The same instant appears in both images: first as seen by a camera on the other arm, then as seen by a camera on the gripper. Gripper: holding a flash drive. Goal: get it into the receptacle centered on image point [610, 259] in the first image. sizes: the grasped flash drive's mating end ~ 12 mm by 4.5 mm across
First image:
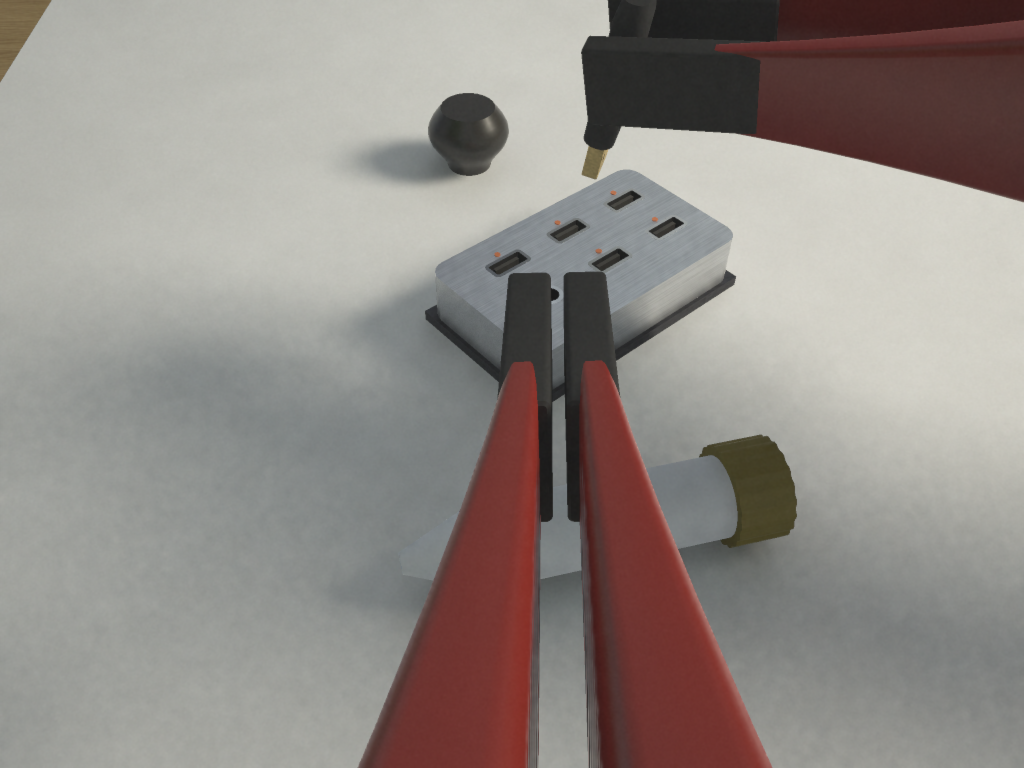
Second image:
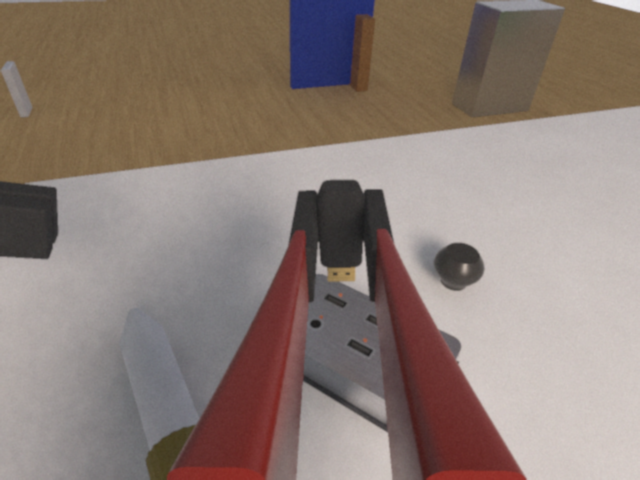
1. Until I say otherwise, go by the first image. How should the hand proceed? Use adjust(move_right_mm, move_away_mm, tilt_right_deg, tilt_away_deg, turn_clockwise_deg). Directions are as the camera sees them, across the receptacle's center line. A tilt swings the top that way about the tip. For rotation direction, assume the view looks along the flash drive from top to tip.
adjust(7.5, 10.7, -8, 6, 32)

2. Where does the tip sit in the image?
(594, 164)

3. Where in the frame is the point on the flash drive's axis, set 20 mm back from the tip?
(609, 106)

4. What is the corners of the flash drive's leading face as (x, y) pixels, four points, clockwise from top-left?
(592, 149), (607, 154), (596, 180), (580, 175)

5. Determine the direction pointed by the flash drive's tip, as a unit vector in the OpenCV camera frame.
[-0.14, 0.59, 0.80]

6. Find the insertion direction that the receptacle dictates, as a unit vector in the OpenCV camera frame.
[-0.01, 0.69, 0.73]

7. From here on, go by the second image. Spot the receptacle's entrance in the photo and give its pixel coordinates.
(359, 347)

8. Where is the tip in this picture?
(341, 277)

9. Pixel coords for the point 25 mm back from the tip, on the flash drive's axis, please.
(340, 239)

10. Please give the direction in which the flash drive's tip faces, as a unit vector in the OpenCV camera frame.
[0.04, 0.67, 0.74]

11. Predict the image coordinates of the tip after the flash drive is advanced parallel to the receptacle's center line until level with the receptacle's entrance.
(335, 337)

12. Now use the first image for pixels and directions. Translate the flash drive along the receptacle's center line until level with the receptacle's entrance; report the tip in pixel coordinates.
(584, 279)
